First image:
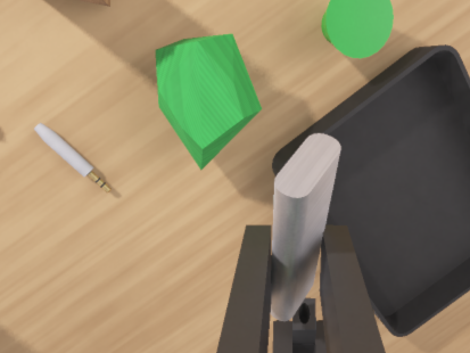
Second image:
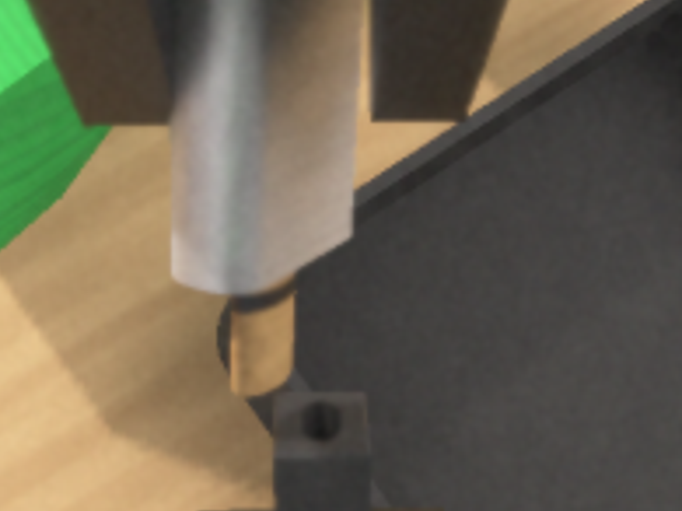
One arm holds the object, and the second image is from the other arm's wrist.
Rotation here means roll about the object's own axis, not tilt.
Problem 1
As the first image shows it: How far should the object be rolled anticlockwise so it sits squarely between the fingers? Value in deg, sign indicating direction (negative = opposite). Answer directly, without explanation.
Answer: 30
